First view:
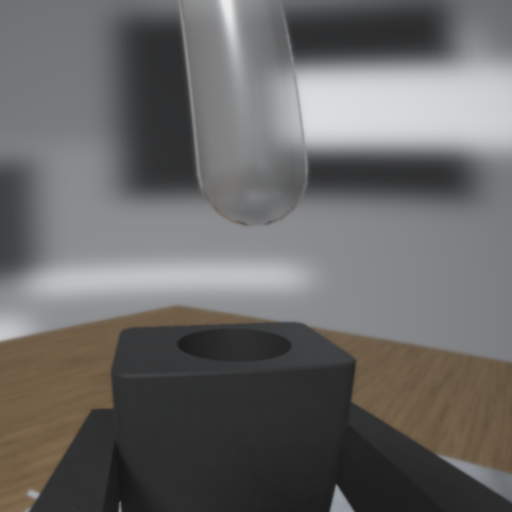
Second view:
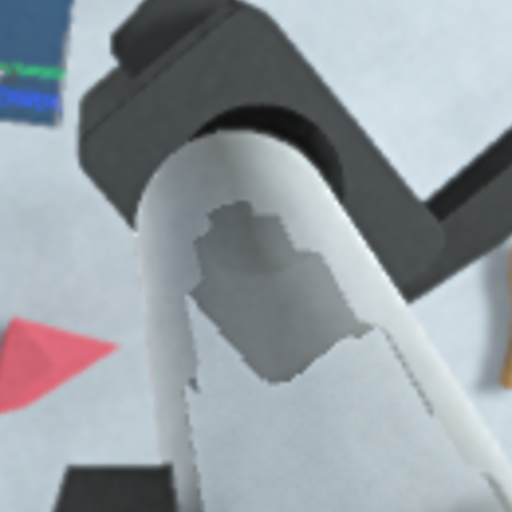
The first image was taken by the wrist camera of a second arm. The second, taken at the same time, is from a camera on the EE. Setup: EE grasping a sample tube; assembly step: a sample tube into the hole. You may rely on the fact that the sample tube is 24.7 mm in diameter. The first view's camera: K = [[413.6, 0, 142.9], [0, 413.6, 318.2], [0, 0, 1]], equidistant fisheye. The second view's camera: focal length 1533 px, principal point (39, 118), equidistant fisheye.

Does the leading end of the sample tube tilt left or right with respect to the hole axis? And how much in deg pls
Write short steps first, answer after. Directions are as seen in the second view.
Leading end at (227, 208)
50 mm back along its center line: (272, 330)
If it were straight, that would be at (274, 302)
The difference has a component of 1.8 px left
At about 10.18 px/mm, that's 1.8 / 10.18 = 0.2 mm
Its rear end leans asin(0.2 / 50) = 0° that way
Answer: 0°

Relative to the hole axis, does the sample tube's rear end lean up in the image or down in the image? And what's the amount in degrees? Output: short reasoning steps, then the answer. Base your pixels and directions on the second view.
Leading end at (227, 208)
50 mm back along its center line: (272, 330)
If it were straight, that would be at (274, 302)
The difference has a component of 28.4 px down in the image
At about 9.95 px/mm, that's 28.4 / 9.95 = 2.9 mm
Its rear end leans asin(2.9 / 50) = 3° that way, so its leading end points up in the image
Answer: Down, 3°

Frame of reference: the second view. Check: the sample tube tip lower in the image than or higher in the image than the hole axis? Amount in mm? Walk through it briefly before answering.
Leading end at (227, 208), hole at (258, 189)
Gap along the axis ≈ 25.3 mm
Pushed straight in, it lands at (211, 176)
Its miss has a component of 12.8 px up in the image
Scale that way ≈ 6.79 px/mm
Offset = 12.8 / 6.79 = 1.9 mm
Answer: Higher, 1.9 mm
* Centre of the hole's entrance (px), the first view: (234, 342)
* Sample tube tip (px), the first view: (256, 225)
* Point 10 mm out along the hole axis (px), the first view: (235, 297)
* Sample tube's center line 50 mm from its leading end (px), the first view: (233, 22)
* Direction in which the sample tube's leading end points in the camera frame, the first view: [0.08, 0.98, 0.18]
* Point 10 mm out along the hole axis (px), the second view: (267, 202)
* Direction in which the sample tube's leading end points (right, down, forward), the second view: [0.03, -0.18, 0.98]
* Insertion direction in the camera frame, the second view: [0.03, -0.12, 0.99]
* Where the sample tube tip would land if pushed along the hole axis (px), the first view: (255, 336)

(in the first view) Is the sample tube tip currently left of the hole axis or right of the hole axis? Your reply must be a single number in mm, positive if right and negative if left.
4.8

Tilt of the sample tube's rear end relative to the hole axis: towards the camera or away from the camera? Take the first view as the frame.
Away

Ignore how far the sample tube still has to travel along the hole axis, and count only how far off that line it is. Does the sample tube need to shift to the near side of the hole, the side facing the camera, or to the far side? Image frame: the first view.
near
